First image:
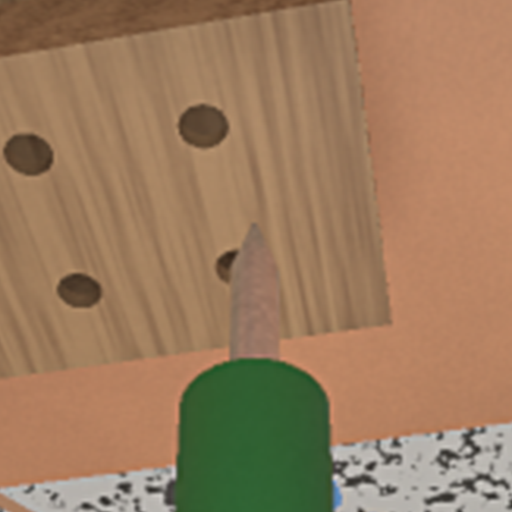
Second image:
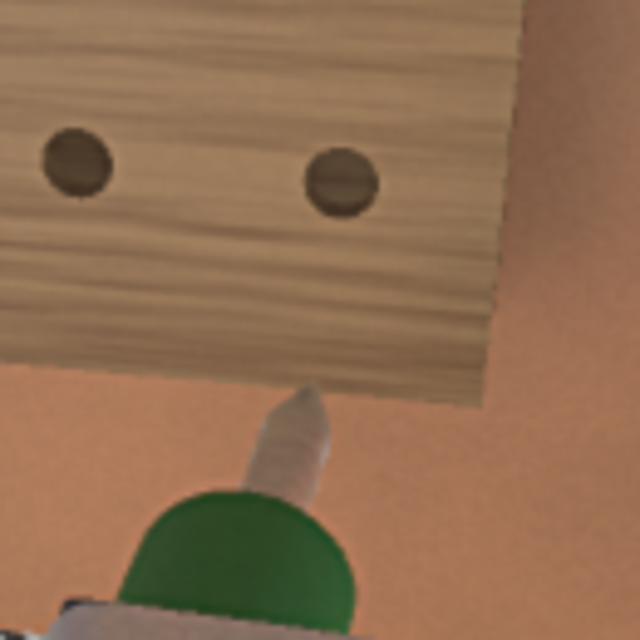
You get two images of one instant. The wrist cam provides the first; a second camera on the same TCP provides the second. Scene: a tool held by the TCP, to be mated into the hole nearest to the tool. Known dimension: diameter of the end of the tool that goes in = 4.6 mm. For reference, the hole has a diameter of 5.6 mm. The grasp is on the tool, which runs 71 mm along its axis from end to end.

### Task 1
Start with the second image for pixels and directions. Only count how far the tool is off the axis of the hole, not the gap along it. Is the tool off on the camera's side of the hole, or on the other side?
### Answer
the other side

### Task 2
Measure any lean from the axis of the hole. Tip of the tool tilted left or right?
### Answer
Right

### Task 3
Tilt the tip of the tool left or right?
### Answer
Left

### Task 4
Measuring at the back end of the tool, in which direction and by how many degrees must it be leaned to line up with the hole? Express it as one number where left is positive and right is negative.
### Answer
-2°

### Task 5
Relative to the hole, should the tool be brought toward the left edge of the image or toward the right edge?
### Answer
It should be brought toward the left edge.

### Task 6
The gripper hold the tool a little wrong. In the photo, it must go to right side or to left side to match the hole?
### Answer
Left side

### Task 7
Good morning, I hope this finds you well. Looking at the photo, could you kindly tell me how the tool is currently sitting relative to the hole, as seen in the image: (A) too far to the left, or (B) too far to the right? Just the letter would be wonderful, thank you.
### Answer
B
